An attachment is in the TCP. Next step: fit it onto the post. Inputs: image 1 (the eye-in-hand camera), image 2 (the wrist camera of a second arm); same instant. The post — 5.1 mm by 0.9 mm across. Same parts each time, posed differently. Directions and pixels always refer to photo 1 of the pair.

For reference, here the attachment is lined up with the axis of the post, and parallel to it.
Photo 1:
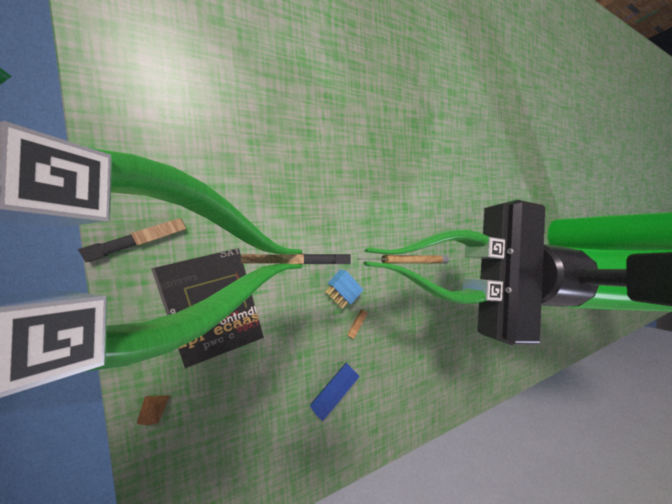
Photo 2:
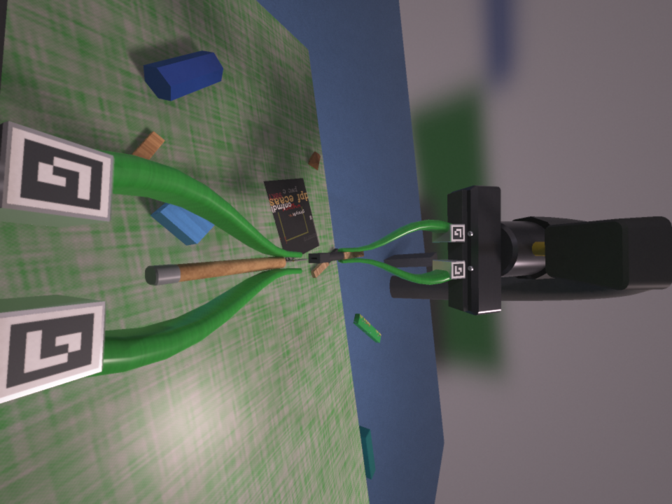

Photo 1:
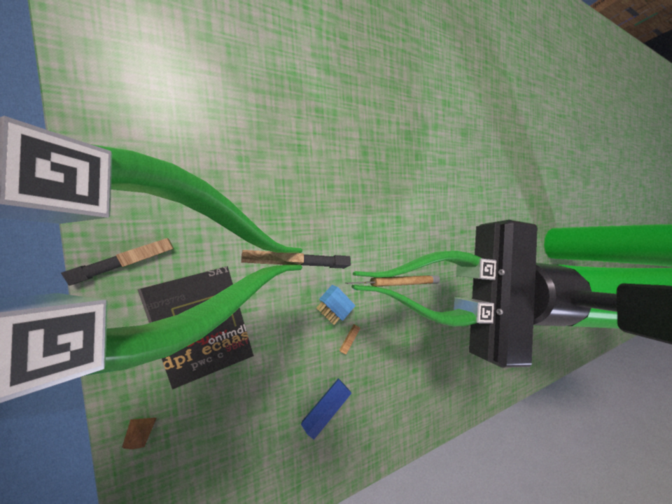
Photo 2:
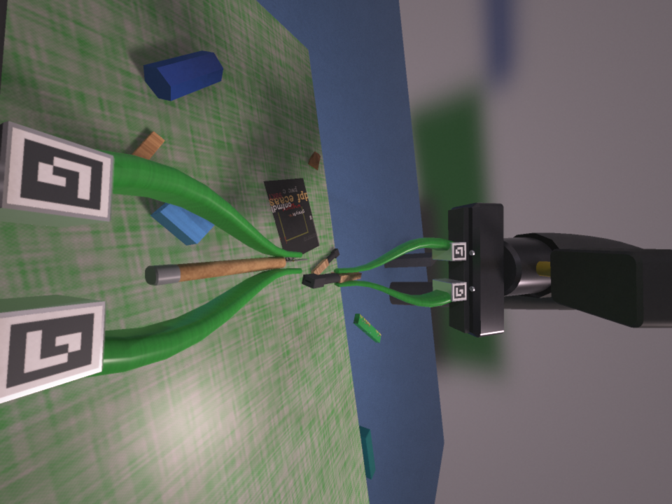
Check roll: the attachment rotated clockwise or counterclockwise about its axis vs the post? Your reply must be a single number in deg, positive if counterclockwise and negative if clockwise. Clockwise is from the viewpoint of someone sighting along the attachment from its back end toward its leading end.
+14
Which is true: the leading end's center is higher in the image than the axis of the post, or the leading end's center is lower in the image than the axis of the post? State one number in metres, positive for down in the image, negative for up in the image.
-0.0157
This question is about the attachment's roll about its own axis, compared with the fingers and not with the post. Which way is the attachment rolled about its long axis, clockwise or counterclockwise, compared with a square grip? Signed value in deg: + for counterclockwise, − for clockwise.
+14
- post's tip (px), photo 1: (346, 283)
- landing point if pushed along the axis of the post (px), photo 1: (347, 262)
